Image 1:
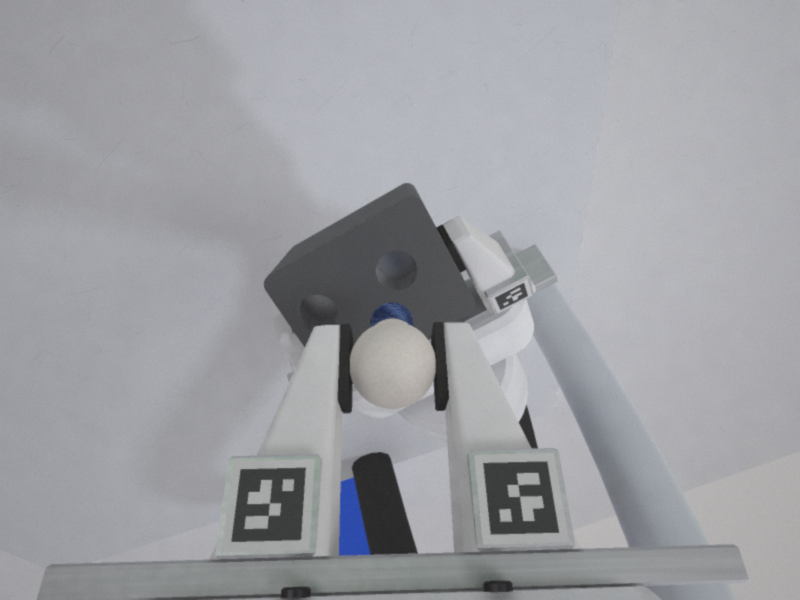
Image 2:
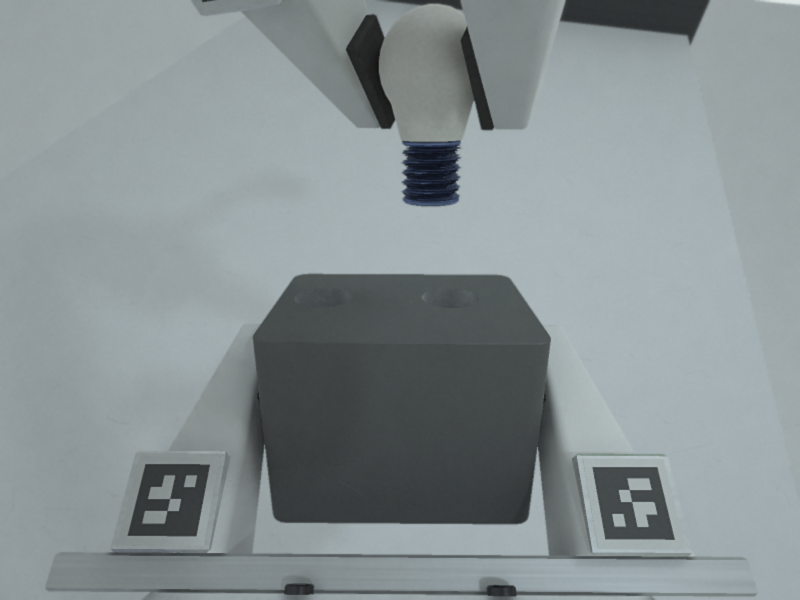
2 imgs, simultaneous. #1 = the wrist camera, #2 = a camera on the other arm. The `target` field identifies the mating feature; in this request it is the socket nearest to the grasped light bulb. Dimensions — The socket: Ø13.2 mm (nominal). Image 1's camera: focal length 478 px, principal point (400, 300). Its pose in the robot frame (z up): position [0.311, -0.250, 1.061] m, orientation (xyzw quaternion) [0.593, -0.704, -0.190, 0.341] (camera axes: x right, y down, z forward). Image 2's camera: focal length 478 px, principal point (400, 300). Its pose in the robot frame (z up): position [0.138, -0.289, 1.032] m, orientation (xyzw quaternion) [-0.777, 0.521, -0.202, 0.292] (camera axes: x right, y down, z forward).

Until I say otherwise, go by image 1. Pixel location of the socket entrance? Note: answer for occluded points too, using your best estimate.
(396, 270)

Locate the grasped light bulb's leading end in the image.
(391, 321)

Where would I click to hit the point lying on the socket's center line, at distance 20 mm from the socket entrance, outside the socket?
(398, 290)

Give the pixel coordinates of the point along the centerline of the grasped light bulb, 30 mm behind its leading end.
(393, 376)

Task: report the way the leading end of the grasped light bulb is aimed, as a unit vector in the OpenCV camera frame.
[-0.03, -0.36, 0.93]

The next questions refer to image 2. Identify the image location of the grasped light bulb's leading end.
(430, 201)

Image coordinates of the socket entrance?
(450, 297)

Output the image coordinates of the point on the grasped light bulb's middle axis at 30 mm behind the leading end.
(432, 34)

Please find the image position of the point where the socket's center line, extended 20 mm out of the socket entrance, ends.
(453, 211)

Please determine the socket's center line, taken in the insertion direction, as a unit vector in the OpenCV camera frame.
[0.00, 0.94, 0.35]

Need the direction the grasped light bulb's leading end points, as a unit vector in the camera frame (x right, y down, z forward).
[0.01, 0.93, 0.38]

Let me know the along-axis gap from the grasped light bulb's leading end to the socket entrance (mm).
23.2 mm

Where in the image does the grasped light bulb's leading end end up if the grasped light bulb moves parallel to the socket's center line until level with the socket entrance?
(427, 307)

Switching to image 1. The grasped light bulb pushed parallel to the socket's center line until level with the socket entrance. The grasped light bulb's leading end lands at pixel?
(391, 294)

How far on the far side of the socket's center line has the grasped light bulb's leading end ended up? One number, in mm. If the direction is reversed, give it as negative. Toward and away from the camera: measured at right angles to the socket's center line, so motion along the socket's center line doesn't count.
7.9

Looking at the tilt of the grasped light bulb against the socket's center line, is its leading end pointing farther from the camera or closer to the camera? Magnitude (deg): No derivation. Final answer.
closer, 2.0°

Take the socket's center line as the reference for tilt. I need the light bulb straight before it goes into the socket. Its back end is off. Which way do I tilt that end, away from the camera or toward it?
Toward the camera.
